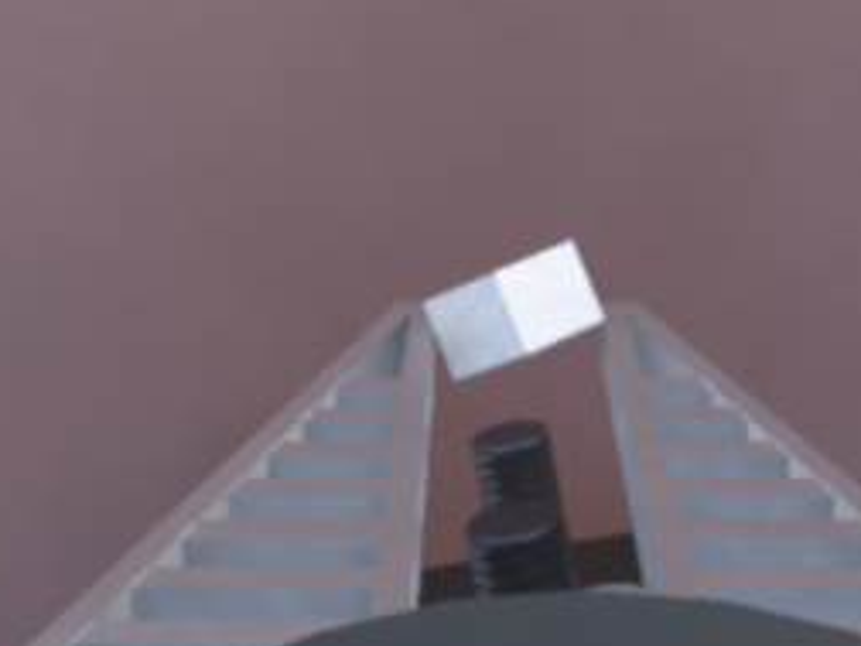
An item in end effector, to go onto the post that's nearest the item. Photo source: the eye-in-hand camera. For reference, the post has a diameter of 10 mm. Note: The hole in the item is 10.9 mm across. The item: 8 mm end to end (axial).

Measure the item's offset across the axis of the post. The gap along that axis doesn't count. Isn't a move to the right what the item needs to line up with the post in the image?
No
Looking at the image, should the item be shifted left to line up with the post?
Yes
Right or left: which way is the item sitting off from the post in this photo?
right
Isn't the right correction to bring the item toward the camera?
Yes
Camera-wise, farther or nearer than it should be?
Farther
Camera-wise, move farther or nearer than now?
Nearer
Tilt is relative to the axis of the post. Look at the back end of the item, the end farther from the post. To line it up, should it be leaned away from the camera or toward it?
Toward it
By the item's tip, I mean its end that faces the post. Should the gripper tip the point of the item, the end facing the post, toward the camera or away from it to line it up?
Away from it
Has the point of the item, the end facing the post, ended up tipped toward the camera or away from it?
Toward the camera
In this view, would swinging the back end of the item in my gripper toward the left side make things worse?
Yes
